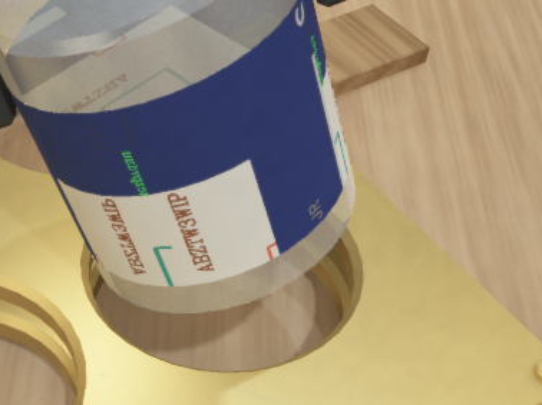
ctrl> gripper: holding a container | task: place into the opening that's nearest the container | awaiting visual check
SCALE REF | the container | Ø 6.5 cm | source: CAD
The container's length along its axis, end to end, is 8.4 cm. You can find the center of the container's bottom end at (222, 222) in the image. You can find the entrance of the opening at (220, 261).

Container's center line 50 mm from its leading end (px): (159, 47)
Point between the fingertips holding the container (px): (160, 51)
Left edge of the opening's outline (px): (89, 250)
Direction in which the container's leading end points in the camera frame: [0.35, 0.66, 0.67]
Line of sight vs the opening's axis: 44.1°
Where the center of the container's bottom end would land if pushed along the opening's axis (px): (219, 255)
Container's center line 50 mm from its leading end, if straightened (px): (239, 45)
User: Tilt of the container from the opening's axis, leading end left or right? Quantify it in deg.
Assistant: Right, 19.5°
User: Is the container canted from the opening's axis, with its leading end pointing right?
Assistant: Yes
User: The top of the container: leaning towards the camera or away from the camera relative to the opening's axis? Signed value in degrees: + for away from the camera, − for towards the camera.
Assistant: 2.4
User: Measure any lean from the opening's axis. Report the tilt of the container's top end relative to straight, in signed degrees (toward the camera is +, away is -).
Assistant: -2.4°
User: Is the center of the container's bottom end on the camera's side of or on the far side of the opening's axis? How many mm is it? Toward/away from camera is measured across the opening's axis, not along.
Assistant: Far side, 2.0 mm
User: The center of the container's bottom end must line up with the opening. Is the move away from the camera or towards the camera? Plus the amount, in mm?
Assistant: Towards, 2.0 mm
